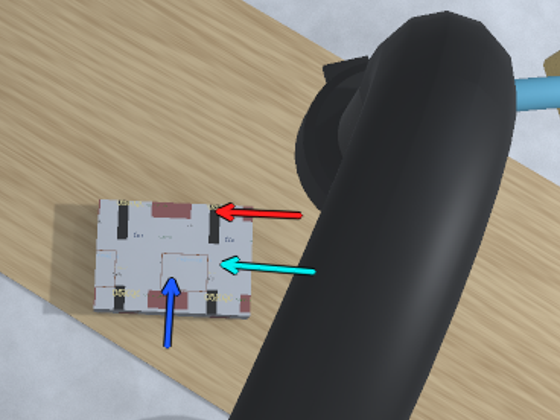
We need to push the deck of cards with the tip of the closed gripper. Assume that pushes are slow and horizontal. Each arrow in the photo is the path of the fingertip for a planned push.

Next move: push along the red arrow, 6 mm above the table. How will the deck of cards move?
It slides, and turns counterclockwise by about 15° (seen from above).
